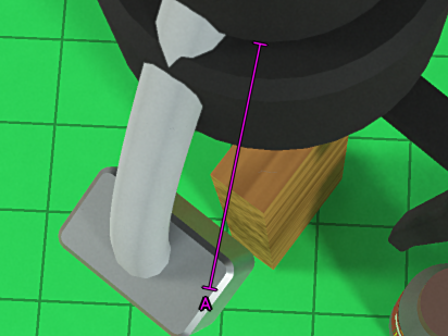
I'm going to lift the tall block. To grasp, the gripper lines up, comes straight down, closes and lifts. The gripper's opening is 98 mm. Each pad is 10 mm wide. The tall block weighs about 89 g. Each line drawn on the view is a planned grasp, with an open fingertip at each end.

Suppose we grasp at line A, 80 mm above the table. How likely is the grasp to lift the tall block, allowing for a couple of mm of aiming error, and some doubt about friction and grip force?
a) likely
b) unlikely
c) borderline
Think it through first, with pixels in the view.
Open fingertips: (209, 288) and (260, 43)
Way in: clear.
The fingers overlap it by 46 mm from their tips.
They meet a corner or a slope.
That's too steep for friction to hold.
Answer: b
